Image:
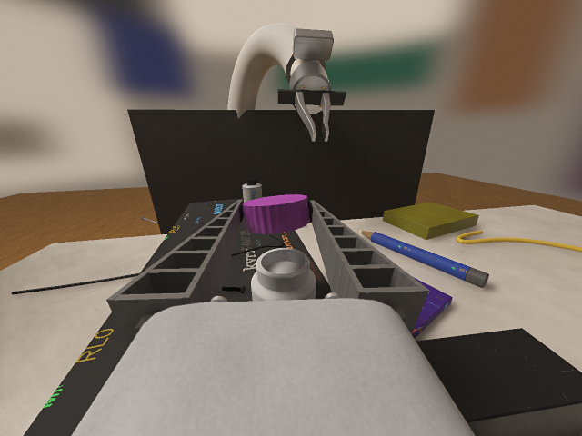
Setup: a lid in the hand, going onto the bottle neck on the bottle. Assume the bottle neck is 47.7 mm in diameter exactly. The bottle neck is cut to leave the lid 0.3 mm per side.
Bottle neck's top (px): (282, 260)
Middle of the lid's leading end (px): (278, 224)
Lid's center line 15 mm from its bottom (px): (275, 206)
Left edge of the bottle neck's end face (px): (257, 261)
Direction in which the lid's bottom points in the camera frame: [0.10, 0.97, 0.23]
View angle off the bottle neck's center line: 57 deg
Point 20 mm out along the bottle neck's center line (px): (282, 240)
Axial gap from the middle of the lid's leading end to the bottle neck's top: 34 mm
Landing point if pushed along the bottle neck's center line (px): (279, 259)

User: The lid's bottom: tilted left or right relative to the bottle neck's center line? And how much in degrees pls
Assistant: 5 deg right

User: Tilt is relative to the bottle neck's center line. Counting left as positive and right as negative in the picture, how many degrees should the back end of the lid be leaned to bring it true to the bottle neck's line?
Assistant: -5°

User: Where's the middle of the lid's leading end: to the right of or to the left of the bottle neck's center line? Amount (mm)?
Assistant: 3 mm left

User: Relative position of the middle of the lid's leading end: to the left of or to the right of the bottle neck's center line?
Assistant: Left

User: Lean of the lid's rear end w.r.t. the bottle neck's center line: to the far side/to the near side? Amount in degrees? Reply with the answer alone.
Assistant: 8 deg to the far side

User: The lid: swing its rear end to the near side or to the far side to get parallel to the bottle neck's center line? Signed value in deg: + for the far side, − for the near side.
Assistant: -8

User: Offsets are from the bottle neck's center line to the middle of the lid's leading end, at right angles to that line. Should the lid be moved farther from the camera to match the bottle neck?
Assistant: No

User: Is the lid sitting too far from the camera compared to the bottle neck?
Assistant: Yes
